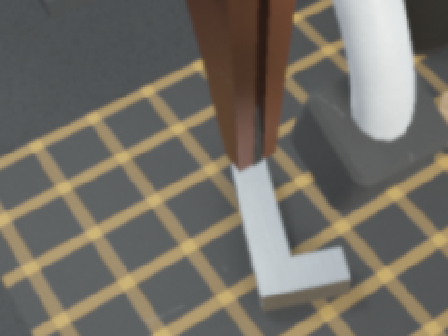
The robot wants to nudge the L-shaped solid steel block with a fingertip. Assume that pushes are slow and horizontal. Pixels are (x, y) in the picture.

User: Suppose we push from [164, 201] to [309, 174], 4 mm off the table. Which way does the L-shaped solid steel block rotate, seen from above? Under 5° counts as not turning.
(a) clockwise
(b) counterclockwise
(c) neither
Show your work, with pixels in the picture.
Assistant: In the picture, it goes mostly right.
The center of mass is at [276, 242]. Projected to the push's height, it's at [277, 246].
The push's line passes above the center of mass.
Pushing right, above the center of mass, turns it clockwise.
Answer: a
